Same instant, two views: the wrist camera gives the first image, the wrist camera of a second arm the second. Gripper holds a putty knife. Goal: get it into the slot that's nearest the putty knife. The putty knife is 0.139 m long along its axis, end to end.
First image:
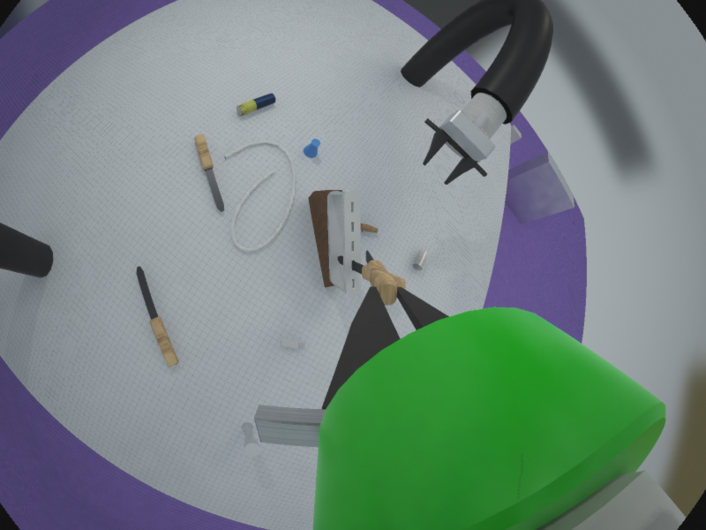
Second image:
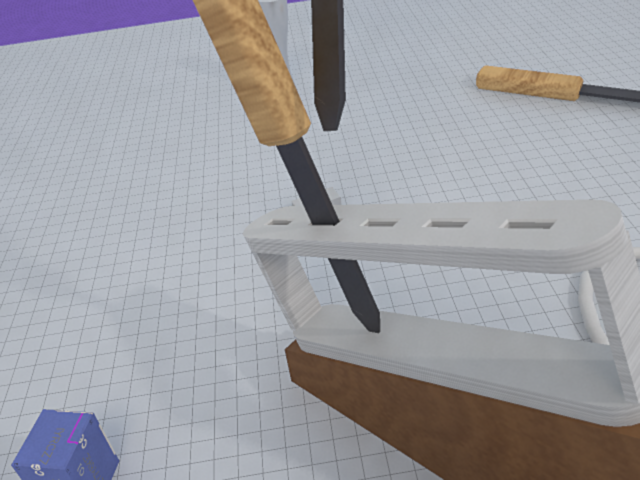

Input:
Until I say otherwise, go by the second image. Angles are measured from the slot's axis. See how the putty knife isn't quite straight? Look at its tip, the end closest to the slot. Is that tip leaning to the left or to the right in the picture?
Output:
Left

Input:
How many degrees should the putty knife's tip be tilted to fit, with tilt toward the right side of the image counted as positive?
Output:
21°

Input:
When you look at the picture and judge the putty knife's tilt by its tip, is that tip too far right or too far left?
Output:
The tip is too far left.

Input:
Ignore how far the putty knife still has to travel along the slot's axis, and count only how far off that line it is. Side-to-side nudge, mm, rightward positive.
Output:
3 mm

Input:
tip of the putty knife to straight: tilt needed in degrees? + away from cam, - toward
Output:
+16°

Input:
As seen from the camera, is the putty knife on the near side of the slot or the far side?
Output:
far

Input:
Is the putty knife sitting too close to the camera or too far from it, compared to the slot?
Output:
Too far
